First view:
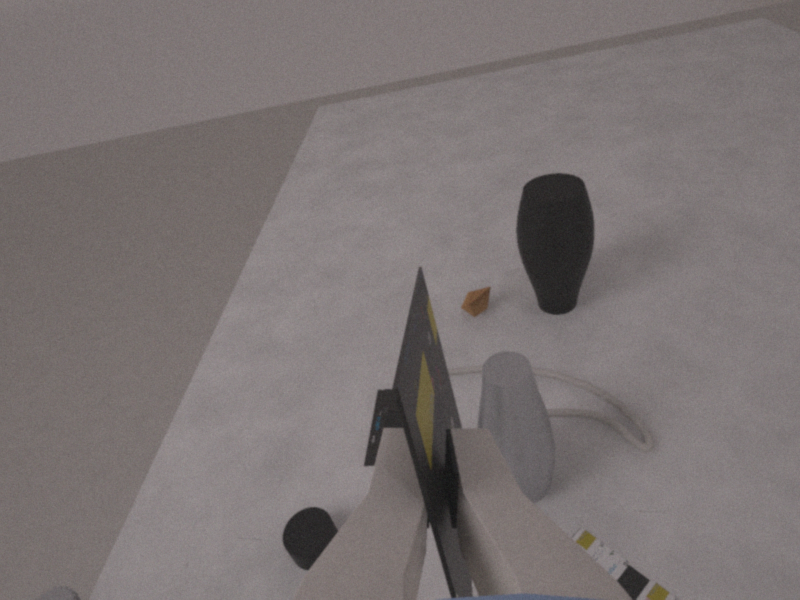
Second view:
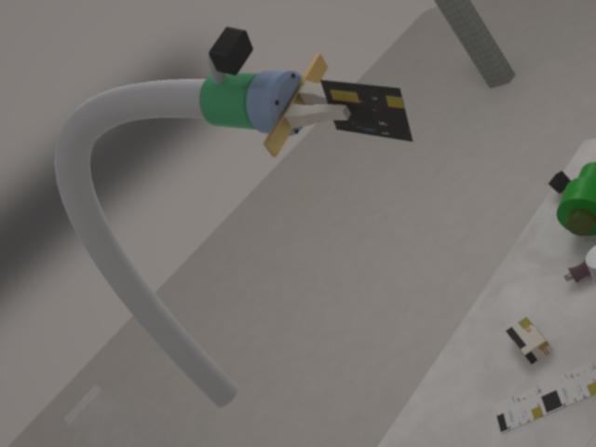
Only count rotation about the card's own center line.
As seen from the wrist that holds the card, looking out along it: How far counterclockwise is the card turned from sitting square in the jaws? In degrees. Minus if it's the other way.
15.1
